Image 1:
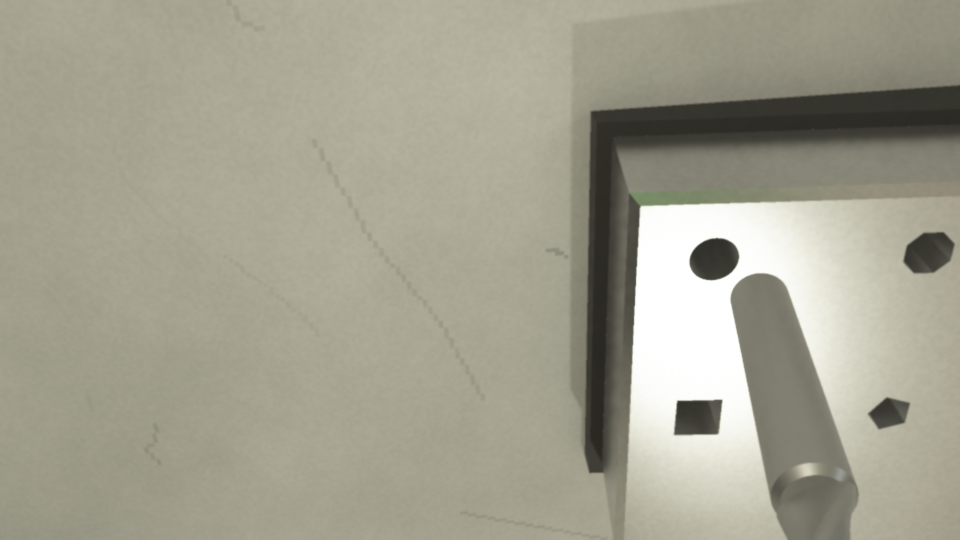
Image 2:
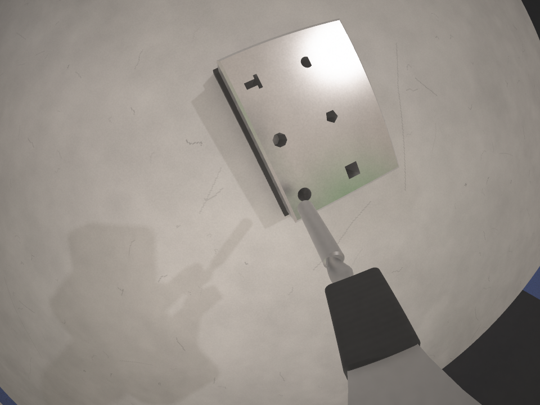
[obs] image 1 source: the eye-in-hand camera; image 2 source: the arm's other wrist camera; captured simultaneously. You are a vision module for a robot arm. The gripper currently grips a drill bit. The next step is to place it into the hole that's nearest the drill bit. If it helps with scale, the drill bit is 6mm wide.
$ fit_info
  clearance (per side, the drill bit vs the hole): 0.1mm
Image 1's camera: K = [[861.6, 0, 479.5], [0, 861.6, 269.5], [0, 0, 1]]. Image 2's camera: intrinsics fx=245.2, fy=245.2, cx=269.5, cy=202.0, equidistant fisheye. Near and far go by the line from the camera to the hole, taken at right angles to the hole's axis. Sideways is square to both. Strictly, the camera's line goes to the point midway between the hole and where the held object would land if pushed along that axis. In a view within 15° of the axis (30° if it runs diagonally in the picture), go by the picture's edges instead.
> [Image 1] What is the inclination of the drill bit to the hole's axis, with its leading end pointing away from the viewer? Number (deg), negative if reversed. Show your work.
Leading end at x=758, y=295
30 mm back along its center line: x=808, y=475
If it were straight, that would be at x=860, y=506
The difference has a component of 41.7 px toward the viewer
At about 9.62 px/mm, that's 41.7 / 9.62 = 4.3 mm
Its tail end leans asin(4.3 / 30) = 8° that way, so its leading end points away from the viewer
Answer: 8

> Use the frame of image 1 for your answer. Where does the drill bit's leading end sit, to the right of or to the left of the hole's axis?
right

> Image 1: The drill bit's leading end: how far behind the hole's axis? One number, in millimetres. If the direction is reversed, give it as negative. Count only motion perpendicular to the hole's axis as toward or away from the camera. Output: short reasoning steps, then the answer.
Image 1: leading end at x=758, y=295, hole at x=714, y=259
Image 2: leading end at x=304, y=206, hole at x=304, y=194
Let g be the gap along the axis, d the offset away from image 1's camera, and s the offset to the right in image 1
s ≈ 2.8 mm
In image 1 it looks 5.3 mm out along the axis: 0.53 g + 0.85 d - 0.02 s = 5.3
In image 2 it looks 3.4 mm across the axis (down is positive): -1.0 d + 0.02 s = 3.4
Solving: g = 15.5 mm, d = -3.3 mm
Answer: -3.3

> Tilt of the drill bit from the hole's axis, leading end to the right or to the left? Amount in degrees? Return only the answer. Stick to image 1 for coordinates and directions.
right, 5°
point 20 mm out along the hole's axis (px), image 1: x=755, y=354
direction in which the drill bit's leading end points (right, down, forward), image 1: [0.17, -0.42, 0.89]
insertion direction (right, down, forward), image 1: [0.02, -0.50, 0.86]
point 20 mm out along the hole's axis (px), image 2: x=319, y=207
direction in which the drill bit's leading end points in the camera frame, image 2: [-0.12, -0.42, 0.90]
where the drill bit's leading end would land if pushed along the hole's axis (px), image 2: x=295, y=196
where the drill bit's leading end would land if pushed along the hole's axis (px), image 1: x=725, y=228

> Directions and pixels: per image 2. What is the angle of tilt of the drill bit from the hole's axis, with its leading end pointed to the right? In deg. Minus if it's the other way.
1
